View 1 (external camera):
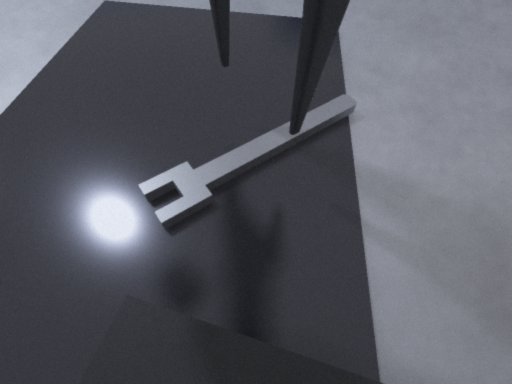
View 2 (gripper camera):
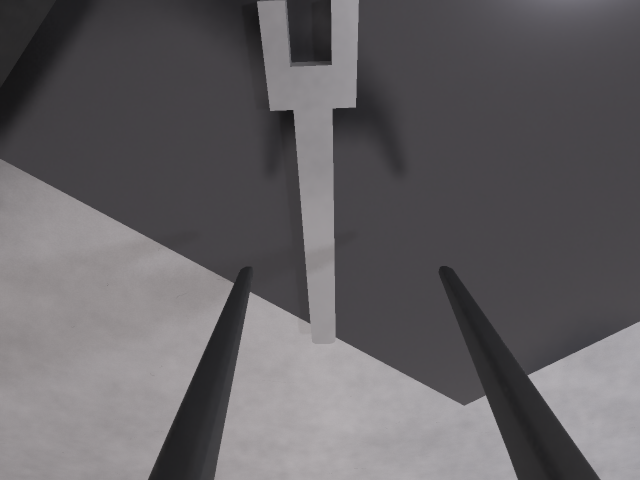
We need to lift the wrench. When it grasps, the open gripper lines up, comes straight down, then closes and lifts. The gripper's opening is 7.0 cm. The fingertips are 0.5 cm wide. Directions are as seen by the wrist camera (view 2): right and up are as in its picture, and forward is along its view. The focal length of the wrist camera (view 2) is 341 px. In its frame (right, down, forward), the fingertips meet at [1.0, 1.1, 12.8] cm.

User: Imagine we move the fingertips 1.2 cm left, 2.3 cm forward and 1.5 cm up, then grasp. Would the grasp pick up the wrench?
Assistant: No
